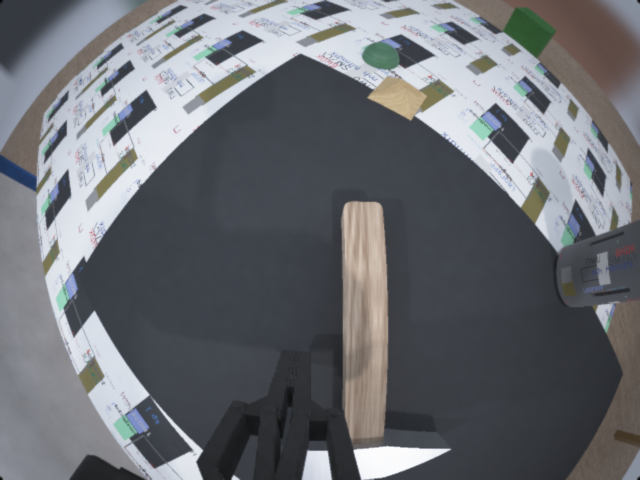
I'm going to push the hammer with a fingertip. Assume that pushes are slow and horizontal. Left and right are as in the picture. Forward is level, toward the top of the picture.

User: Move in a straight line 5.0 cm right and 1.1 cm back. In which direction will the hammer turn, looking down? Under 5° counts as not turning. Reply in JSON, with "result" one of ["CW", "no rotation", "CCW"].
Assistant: {"result": "CW"}

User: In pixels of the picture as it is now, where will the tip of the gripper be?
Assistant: (375, 376)

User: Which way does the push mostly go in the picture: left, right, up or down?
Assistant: right

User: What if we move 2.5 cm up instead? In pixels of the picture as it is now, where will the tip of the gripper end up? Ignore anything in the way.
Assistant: (291, 373)
